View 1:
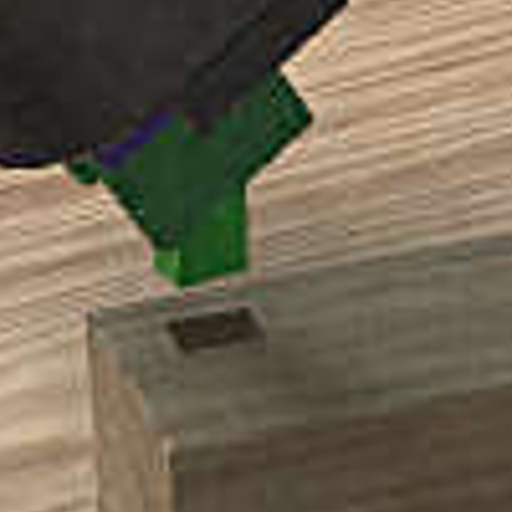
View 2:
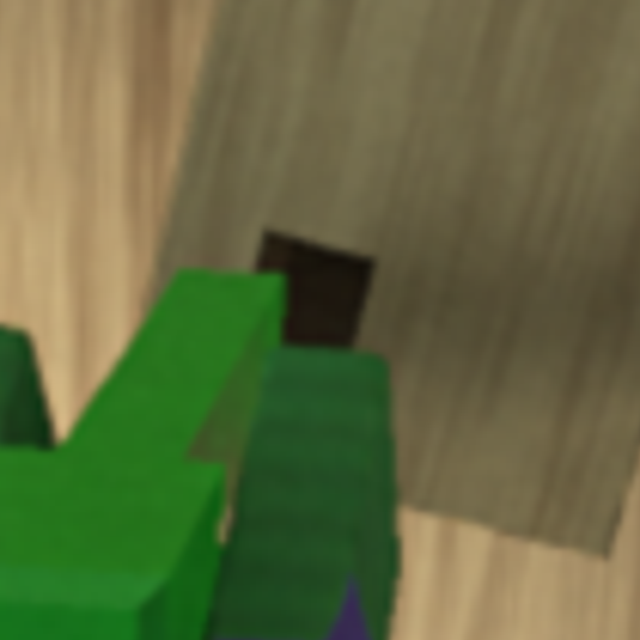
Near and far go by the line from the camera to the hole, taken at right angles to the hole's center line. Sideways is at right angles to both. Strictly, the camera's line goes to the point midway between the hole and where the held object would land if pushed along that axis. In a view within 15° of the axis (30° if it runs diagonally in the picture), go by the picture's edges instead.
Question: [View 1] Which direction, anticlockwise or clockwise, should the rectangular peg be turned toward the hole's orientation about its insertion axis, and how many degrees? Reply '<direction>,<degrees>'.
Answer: clockwise,12
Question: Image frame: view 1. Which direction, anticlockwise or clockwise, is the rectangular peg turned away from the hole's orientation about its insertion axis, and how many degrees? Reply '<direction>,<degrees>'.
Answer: anticlockwise,12
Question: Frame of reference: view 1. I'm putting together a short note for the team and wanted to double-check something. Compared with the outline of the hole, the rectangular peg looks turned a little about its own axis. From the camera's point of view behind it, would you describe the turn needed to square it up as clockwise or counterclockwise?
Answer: Clockwise
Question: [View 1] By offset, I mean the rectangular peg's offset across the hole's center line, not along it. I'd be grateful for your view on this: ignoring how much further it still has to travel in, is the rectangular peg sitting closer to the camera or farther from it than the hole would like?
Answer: farther
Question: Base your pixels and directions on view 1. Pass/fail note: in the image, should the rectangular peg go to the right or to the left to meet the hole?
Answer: To the right
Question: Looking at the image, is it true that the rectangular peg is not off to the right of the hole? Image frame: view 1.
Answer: Yes
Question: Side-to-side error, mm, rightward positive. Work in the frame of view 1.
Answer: -1.1 mm
